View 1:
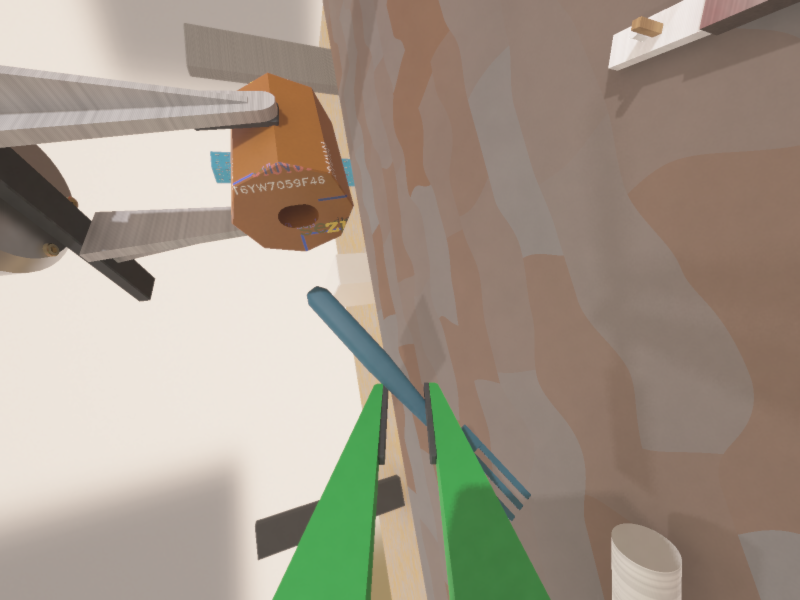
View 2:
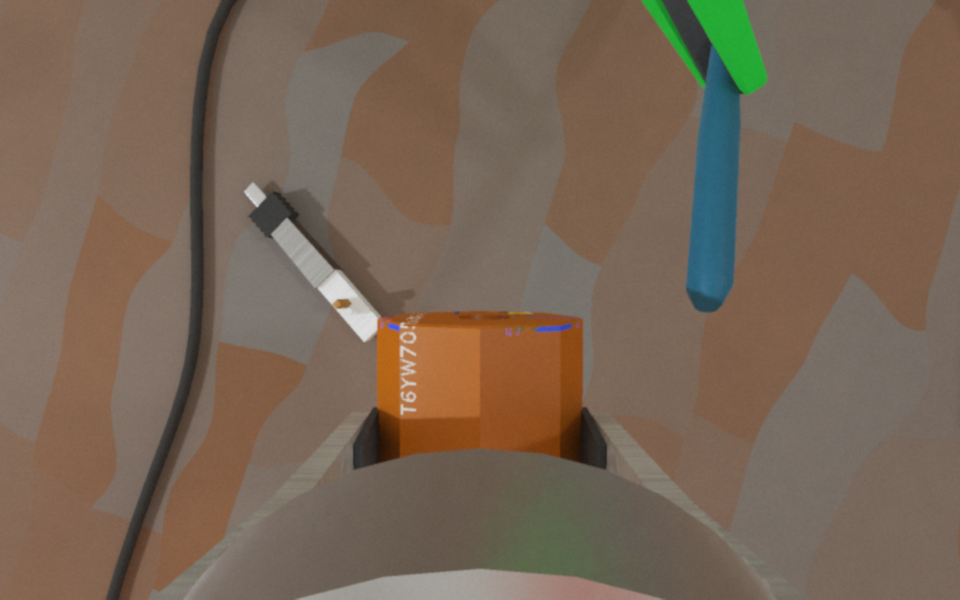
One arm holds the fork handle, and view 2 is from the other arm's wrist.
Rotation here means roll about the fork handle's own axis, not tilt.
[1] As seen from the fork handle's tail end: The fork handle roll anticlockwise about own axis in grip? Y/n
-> No
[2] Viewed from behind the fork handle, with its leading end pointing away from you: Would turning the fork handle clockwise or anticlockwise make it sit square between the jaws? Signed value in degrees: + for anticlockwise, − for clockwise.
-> 10
